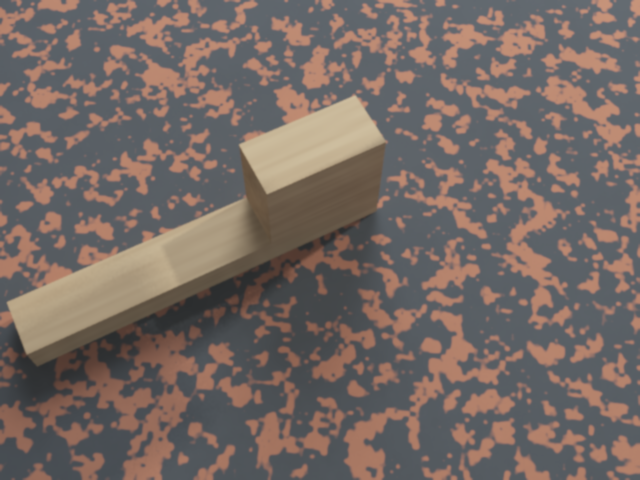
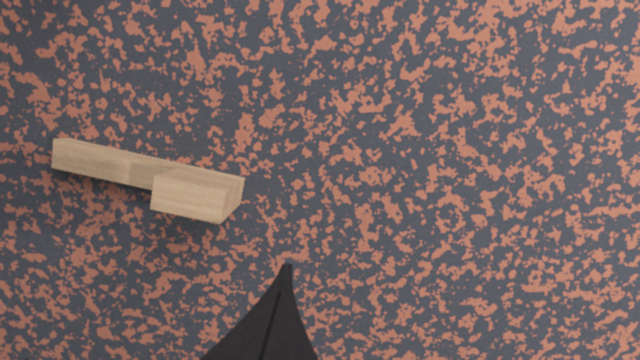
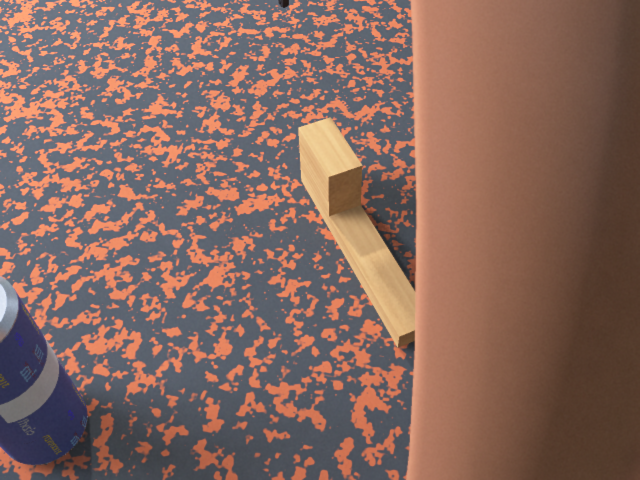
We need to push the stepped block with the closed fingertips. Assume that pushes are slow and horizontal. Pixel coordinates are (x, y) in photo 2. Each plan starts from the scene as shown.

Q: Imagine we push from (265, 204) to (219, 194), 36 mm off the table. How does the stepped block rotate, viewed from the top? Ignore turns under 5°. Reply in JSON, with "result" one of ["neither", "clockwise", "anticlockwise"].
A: {"result": "neither"}

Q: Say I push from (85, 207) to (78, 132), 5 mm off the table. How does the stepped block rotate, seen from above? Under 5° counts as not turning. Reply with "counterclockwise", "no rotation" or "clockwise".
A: clockwise
